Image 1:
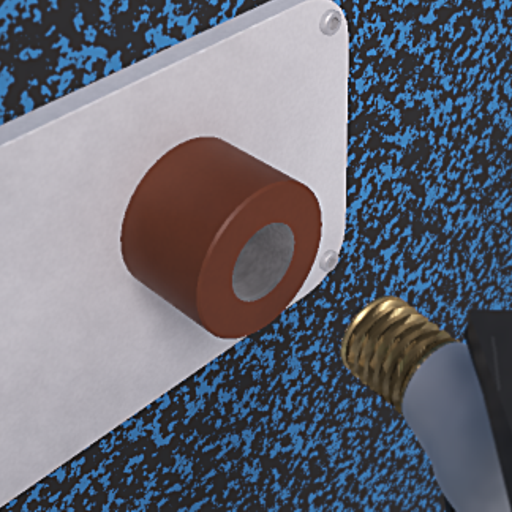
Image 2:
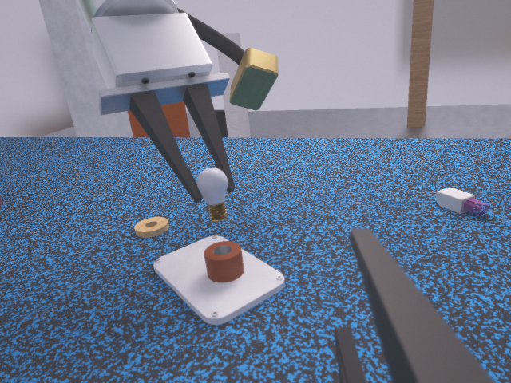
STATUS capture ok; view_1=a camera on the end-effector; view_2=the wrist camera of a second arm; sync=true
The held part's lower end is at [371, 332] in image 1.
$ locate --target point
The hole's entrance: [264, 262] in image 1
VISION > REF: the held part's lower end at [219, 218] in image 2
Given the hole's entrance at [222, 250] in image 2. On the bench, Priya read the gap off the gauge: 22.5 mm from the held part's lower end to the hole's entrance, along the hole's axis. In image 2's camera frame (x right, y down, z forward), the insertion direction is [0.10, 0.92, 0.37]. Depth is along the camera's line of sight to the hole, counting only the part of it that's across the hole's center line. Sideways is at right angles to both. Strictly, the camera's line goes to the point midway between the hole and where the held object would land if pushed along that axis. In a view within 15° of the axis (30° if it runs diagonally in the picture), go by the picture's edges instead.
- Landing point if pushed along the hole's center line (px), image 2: [223, 247]
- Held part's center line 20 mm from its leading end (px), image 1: [486, 422]
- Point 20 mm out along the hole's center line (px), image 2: [218, 224]

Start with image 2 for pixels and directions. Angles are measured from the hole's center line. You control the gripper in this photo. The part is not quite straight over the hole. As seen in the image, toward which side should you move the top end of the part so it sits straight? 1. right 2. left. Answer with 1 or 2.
1

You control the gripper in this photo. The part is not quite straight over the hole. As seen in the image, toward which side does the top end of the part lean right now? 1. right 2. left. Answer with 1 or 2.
2

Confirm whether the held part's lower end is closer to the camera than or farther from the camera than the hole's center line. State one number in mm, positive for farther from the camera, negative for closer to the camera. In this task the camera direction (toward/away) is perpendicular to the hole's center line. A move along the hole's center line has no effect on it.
3.0
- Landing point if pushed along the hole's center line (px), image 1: [253, 256]
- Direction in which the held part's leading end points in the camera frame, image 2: [0.16, 0.95, 0.26]
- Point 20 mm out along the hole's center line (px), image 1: [367, 327]
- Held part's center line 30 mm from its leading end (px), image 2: [210, 176]

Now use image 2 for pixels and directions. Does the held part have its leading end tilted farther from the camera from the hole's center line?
No

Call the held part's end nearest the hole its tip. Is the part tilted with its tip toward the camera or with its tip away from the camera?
It's tilted 7° with its tip toward the camera.

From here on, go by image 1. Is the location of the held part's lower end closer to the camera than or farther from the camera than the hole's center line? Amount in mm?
Closer, 3.2 mm
